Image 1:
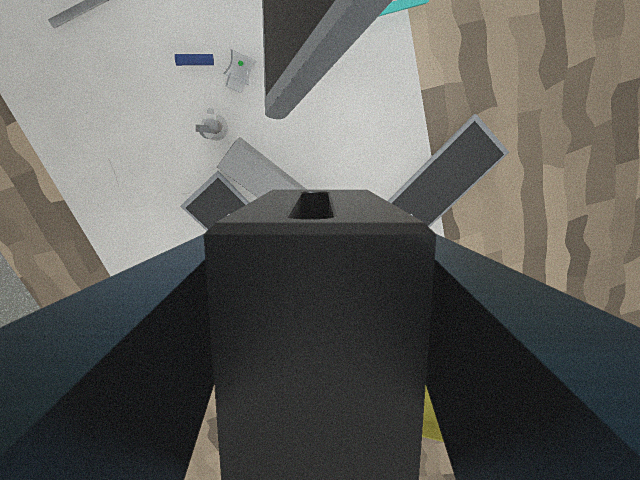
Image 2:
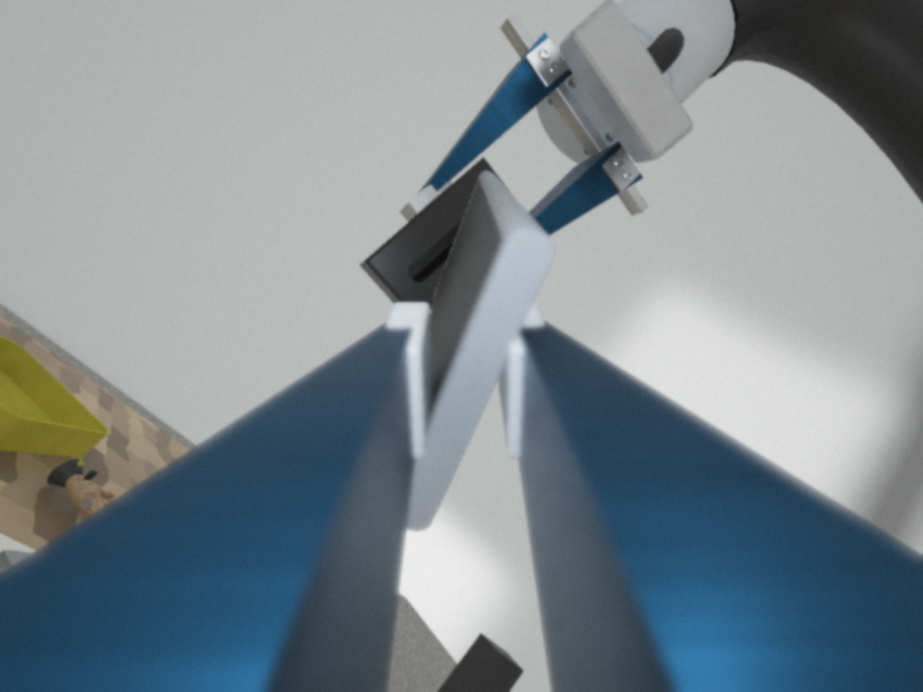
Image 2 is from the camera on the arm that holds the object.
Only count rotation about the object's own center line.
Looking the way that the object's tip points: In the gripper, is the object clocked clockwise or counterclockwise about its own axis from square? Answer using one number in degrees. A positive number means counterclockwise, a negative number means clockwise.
-22
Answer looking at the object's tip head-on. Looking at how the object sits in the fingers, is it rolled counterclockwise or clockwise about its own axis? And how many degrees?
Counterclockwise, 22°
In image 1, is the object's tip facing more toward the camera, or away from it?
Toward
